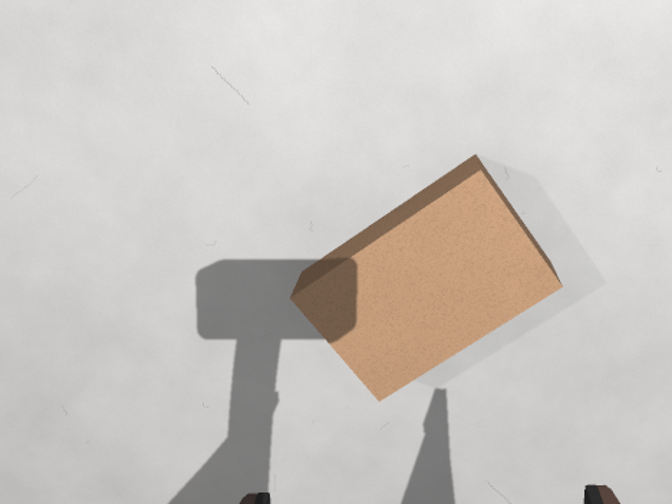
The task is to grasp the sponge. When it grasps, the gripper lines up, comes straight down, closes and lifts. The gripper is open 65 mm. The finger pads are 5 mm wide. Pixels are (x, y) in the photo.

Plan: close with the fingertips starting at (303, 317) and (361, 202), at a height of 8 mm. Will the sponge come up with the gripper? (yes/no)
no
